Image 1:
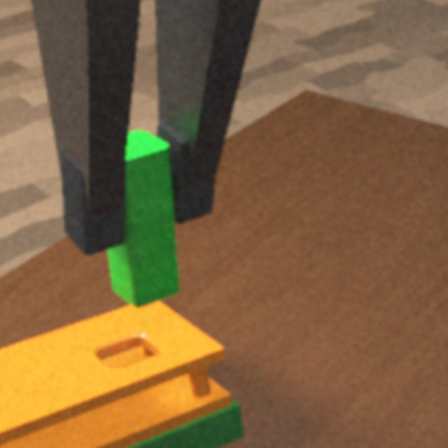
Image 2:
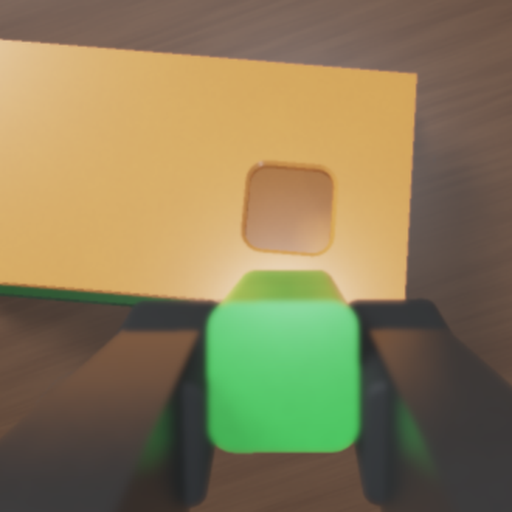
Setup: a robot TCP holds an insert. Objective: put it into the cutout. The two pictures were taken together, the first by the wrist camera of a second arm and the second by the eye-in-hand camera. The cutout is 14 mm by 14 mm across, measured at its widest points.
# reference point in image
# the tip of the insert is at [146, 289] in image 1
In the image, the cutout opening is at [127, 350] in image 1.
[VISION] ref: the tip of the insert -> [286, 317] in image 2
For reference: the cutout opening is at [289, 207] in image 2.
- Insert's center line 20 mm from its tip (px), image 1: [137, 209]
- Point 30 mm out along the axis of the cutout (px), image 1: [106, 241]
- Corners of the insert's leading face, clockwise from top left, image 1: [109, 287], [154, 269], [183, 291], [136, 310]
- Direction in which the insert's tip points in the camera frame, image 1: [0.05, 0.81, 0.58]
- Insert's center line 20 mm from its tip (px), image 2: [285, 345]
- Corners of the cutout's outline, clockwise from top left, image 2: [251, 162], [335, 169], [329, 254], [243, 246]
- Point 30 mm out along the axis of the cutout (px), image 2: [291, 170]
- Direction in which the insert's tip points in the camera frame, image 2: [0.00, 0.03, 1.00]
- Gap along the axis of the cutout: 23 mm
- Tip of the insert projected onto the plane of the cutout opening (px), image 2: [286, 319]
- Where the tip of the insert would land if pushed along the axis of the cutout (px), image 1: [161, 376]
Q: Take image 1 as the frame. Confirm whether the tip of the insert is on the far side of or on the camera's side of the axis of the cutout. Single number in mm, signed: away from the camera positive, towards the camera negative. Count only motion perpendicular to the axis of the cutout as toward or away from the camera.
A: -17
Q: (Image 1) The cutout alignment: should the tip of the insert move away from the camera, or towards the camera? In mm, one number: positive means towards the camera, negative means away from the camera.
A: -17
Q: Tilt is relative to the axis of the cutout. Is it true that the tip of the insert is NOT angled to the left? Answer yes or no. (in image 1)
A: no
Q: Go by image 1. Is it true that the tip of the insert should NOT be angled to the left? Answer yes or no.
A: yes
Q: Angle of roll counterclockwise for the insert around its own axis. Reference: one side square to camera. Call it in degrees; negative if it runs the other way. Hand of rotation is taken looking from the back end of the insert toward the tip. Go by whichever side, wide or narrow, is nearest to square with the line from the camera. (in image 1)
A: 28.3
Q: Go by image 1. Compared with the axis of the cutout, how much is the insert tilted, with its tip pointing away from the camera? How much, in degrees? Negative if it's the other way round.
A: 8.1
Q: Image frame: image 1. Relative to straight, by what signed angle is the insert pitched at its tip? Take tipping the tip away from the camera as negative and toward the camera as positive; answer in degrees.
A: -8.1°
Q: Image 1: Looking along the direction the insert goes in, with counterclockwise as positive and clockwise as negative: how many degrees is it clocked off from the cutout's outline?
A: 5.1°
